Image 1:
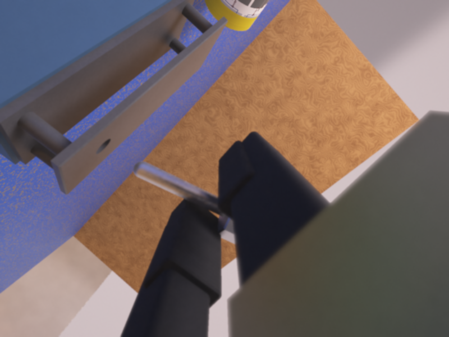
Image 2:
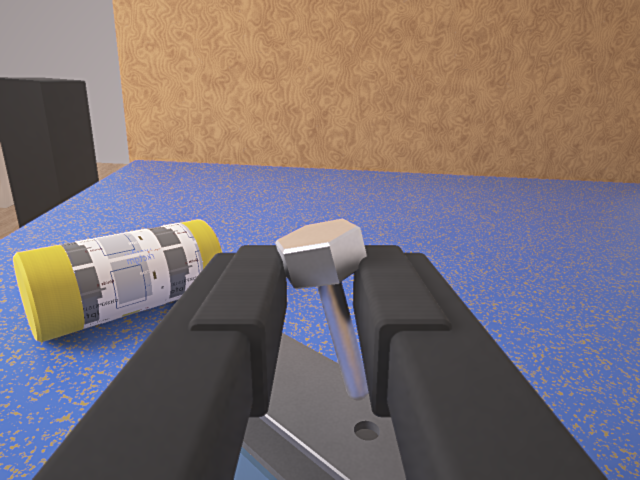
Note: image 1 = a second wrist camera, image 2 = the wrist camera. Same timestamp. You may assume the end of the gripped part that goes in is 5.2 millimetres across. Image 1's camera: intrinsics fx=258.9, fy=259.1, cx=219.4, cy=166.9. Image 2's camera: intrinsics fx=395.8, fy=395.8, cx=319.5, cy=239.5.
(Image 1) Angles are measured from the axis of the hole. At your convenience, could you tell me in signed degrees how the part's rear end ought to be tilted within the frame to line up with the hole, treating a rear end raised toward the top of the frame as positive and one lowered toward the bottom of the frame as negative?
-13°
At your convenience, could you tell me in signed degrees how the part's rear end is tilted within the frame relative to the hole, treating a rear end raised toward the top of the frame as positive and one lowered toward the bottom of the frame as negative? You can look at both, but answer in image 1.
+13°
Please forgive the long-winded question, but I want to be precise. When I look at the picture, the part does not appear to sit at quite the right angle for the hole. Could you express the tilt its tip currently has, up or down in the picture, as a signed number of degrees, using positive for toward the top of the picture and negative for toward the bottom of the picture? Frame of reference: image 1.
-13°
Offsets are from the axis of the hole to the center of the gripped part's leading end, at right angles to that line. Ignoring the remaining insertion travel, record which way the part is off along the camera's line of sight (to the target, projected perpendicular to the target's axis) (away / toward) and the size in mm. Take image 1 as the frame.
Toward, 2.7 mm
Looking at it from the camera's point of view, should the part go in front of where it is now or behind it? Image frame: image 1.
behind
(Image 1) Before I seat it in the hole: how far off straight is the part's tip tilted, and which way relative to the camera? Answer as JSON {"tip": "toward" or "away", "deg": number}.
{"tip": "away", "deg": 5}
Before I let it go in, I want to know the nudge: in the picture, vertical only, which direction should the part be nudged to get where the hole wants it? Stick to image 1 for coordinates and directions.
Down
